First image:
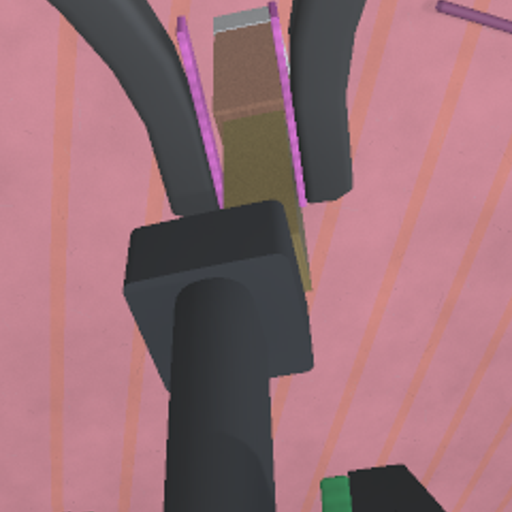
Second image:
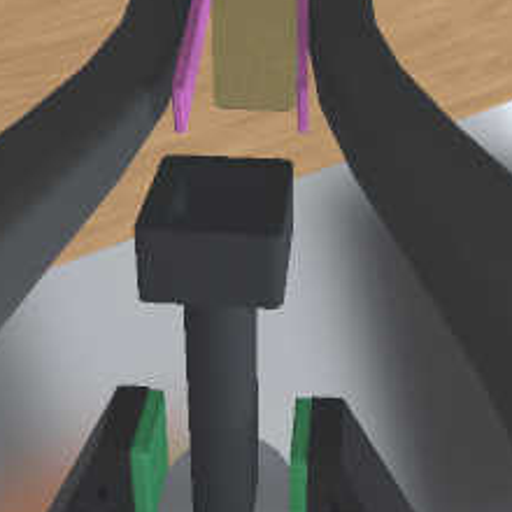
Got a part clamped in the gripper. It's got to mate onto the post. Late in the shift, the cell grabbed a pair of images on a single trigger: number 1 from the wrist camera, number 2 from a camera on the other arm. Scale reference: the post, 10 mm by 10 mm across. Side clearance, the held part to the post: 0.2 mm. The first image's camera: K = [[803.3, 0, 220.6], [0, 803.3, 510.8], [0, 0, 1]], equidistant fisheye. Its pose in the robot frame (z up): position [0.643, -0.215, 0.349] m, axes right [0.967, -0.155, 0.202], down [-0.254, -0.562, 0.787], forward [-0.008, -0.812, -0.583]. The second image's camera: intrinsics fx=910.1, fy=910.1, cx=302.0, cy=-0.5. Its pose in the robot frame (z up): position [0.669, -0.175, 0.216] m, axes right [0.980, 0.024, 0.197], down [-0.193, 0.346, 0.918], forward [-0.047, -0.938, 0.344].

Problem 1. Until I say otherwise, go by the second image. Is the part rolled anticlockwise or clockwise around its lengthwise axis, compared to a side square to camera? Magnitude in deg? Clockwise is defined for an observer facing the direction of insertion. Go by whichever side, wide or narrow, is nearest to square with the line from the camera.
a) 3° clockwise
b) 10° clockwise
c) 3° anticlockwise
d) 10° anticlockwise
d

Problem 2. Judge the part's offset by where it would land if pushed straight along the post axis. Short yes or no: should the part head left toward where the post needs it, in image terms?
No

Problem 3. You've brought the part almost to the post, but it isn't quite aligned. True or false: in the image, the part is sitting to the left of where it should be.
True

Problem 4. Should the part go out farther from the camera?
Yes

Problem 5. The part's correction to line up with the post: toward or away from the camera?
Away
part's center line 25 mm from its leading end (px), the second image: (222, 353)
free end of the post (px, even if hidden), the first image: (269, 273)
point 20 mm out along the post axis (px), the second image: (259, 227)
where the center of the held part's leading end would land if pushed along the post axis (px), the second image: (216, 127)

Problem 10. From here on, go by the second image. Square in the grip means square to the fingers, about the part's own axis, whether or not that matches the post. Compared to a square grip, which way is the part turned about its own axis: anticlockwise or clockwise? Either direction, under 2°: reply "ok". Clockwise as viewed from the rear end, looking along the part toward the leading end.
ok
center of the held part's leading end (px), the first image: (222, 270)
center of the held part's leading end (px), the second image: (218, 191)
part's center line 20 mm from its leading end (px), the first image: (222, 396)
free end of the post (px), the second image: (258, 96)
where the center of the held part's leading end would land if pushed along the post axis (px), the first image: (222, 227)

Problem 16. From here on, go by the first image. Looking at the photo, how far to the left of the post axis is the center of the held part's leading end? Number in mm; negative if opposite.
5.7
